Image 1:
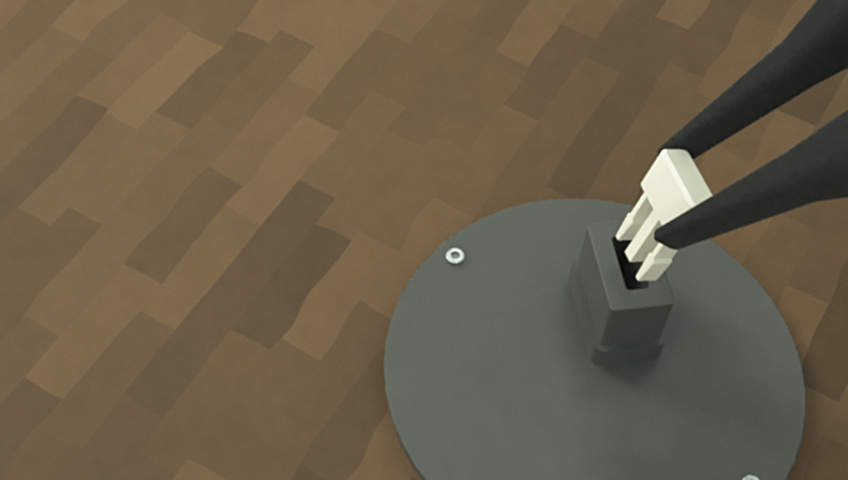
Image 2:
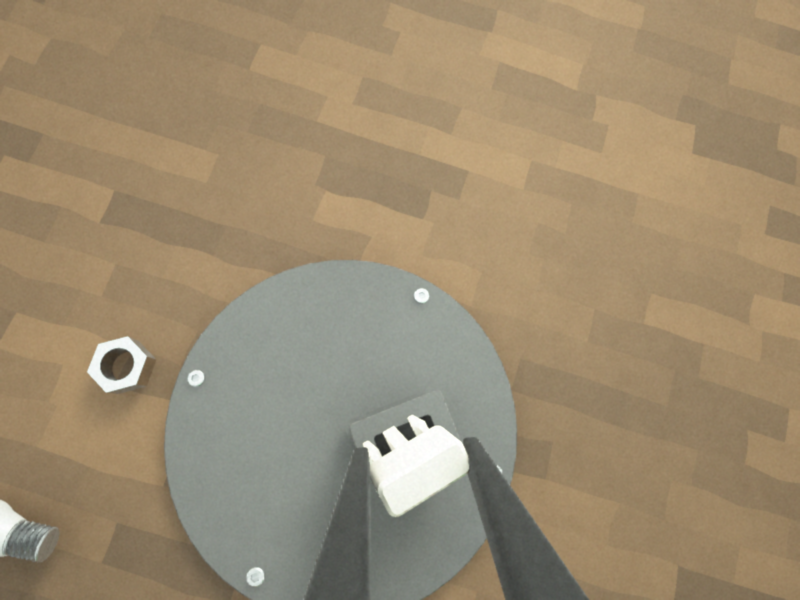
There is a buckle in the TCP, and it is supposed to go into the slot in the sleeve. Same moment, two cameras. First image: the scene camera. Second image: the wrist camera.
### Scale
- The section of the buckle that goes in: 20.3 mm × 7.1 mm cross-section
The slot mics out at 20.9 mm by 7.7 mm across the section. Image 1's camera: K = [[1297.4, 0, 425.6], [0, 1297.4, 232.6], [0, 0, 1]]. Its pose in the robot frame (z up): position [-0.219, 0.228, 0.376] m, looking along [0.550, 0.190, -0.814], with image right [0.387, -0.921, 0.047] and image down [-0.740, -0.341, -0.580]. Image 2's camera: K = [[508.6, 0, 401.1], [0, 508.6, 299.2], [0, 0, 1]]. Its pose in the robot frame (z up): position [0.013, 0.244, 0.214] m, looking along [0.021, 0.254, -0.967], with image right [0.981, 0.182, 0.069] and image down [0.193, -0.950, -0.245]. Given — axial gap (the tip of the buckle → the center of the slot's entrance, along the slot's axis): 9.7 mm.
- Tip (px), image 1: (636, 257)
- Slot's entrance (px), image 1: (630, 262)
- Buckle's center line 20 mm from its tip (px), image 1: (665, 215)
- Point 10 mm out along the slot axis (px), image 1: (635, 244)
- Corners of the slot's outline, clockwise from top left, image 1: (610, 236), (633, 234), (650, 288), (626, 290)
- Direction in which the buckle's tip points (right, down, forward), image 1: [-0.32, 0.65, 0.69]
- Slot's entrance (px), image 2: (405, 435)
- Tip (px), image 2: (392, 438)
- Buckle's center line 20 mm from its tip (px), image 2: (409, 457)
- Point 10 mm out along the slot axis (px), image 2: (408, 436)
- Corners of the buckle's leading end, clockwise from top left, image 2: (362, 443), (412, 414), (422, 433), (372, 462)
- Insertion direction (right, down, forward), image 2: [-0.07, 0.25, 0.97]
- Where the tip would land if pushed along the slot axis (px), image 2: (391, 438)
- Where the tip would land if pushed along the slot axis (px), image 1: (630, 274)
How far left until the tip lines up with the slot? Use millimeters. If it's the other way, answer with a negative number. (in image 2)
-5
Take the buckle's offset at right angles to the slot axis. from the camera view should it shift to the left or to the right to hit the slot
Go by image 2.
to the right
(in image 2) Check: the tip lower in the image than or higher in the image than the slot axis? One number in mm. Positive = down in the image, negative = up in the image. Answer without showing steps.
1
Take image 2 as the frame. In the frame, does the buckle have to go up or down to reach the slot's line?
It has to go up in the frame.
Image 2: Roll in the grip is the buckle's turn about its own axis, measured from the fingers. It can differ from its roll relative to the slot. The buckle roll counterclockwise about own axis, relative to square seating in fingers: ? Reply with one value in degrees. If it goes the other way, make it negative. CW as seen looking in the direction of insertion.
22
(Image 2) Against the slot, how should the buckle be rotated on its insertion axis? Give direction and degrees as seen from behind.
Clockwise 8°
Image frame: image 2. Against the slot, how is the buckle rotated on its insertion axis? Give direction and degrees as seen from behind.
Anticlockwise 8°
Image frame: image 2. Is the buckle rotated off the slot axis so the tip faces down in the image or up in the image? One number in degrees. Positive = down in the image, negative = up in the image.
-14
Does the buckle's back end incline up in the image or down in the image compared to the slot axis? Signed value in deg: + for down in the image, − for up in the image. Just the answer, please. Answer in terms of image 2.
14
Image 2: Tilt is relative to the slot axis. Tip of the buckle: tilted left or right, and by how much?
Left by 11°
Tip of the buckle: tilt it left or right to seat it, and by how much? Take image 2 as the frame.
Right by 11°
